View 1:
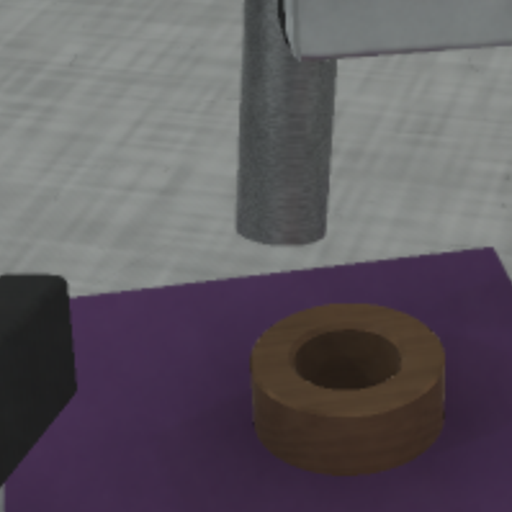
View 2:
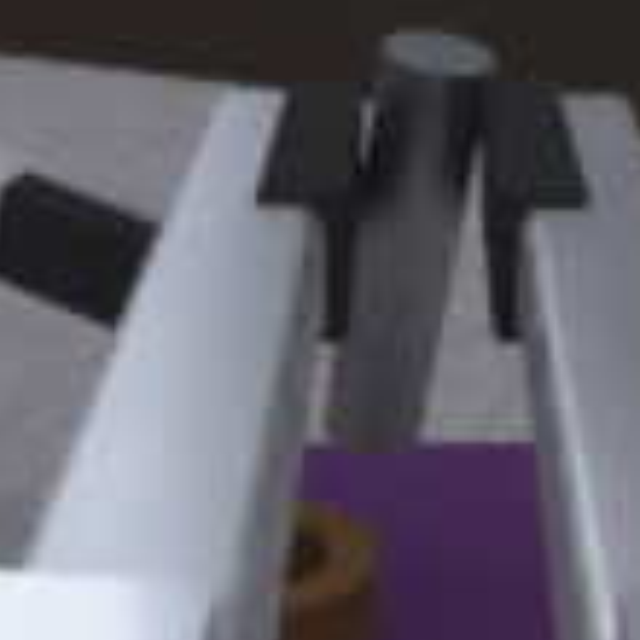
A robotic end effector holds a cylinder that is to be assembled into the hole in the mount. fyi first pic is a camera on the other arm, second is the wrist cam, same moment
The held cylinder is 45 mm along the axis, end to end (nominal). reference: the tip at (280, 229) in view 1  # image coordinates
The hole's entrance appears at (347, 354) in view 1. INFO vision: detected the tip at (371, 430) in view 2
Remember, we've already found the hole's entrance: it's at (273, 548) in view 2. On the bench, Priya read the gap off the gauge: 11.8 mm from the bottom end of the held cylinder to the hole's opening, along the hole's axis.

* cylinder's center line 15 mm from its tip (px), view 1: (287, 107)
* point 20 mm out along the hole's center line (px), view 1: (343, 208)
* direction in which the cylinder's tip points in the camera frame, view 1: [-0.09, 0.90, 0.43]
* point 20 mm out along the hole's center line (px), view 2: (268, 386)
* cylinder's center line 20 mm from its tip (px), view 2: (400, 272)
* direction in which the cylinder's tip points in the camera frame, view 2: [-0.14, 0.89, 0.43]
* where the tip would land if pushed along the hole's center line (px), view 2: (371, 522)
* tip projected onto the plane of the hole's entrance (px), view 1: (285, 311)

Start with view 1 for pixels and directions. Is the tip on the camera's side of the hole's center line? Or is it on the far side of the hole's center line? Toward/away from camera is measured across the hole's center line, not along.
far side

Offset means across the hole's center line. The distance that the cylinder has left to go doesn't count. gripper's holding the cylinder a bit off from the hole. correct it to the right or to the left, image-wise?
to the right

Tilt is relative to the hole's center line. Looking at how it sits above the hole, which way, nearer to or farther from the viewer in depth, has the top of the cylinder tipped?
Away from the viewer

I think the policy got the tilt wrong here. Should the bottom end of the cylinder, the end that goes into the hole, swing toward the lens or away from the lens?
away

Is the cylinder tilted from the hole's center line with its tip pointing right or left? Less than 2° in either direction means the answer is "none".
left

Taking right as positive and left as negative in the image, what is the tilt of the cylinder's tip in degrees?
-5.6°
